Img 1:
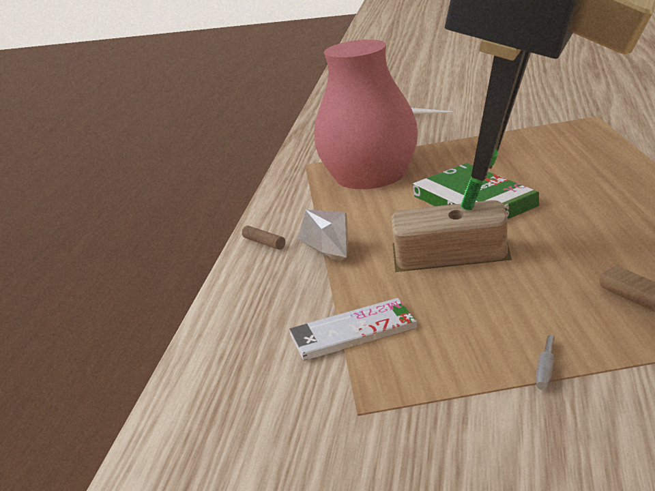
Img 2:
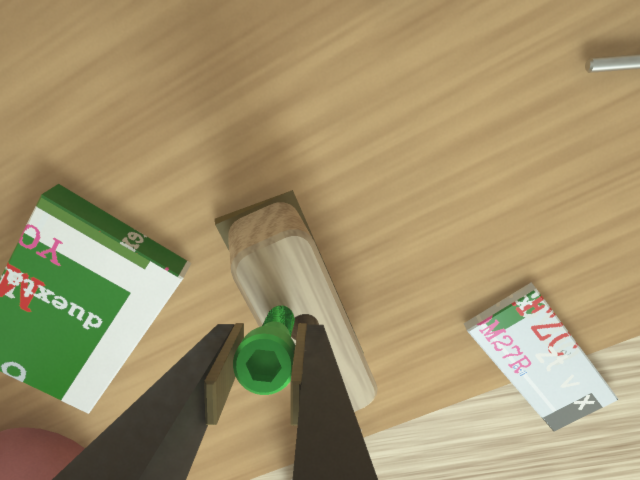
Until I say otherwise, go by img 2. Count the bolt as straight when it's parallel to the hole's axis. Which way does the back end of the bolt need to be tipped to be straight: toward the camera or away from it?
The back end needs to be tipped away from the camera.
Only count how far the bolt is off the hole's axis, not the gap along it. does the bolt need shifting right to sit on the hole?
yes
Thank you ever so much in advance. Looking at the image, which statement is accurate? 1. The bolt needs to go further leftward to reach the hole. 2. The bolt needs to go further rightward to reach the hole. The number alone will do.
2
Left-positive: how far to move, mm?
-5 mm
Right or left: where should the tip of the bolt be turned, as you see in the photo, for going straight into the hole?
left
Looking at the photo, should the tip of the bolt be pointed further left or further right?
It should be pointed further left.
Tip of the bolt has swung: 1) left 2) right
2
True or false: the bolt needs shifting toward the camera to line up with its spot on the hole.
False
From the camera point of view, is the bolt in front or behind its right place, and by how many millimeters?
In front, 6 mm
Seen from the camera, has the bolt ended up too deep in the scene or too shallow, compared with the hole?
Too shallow
